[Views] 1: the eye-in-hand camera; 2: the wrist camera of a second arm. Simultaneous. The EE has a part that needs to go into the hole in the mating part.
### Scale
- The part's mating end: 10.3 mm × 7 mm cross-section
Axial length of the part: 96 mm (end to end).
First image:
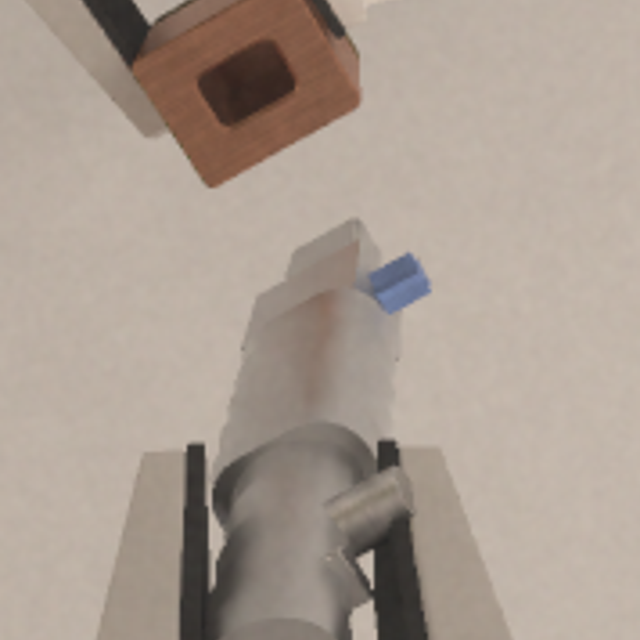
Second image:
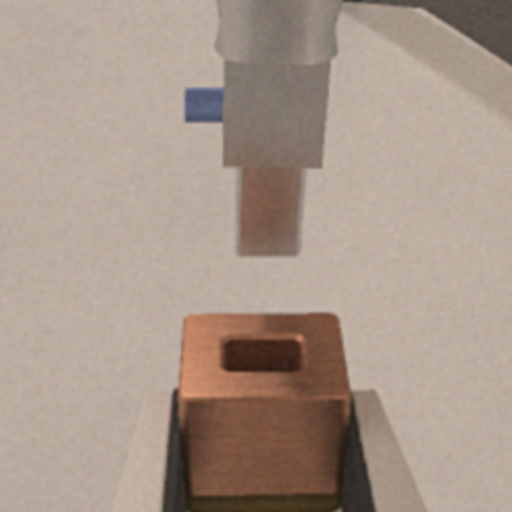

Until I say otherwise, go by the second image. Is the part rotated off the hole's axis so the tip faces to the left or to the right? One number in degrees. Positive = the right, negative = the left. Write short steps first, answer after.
Tip at x=267, y=244
30 mm back along its center line: x=275, y=72
If it were straight, that would be at x=272, y=65
The difference has a component of 3.0 px to the right
At about 7.18 px/mm, that's 3.0 / 7.18 = 0.4 mm
Its tail end leans asin(0.4 / 30) = 1° that way, so its tip points to the left
=> -1
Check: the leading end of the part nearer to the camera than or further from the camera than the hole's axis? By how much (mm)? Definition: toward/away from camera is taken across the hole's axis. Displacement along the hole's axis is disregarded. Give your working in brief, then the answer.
The second image: tip at x=267, y=244, hole at x=263, y=352
The first image: tip at x=336, y=256, hole at x=246, y=85
Let g be the gap along the axis, d the offset away from the second image's camera, and s the offset to the right in the second image
s ≈ 0.4 mm
In the second image it looks 17.1 mm out along the axis: 0.79 g + 0.62 d = 17.1
In the first image it looks 15.5 mm across the axis (right is positive): 0.64 d - 0.77 s = 15.5
Solving: g = 2.3 mm, d = 24.7 mm
=> further, 24.7 mm
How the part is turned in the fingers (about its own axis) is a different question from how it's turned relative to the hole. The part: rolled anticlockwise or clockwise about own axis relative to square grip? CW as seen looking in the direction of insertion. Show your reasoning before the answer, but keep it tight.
Across its tip, its midline runs from x=236, y=244 to x=298, y=244
Square in the fingers, that would run from x=240, y=235 to x=294, y=254
So it's rolled about 31° anticlockwise
=> anticlockwise
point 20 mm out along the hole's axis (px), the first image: x=236, y=133
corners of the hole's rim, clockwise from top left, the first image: x=192, y=81, x=268, y=37, x=300, y=88, x=224, y=131
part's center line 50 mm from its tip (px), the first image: x=310, y=414
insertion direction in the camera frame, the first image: [-0.07, -0.54, 0.84]
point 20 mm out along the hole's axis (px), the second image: x=265, y=226
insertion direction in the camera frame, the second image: [-0.07, 0.74, 0.67]
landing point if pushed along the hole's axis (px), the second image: x=267, y=257
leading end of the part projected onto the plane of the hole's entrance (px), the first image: x=336, y=249
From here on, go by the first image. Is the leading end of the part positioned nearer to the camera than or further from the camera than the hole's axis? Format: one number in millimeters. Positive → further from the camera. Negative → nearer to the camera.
20.9
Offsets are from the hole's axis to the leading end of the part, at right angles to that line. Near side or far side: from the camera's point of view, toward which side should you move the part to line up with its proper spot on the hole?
Near side
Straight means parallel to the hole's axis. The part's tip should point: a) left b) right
a
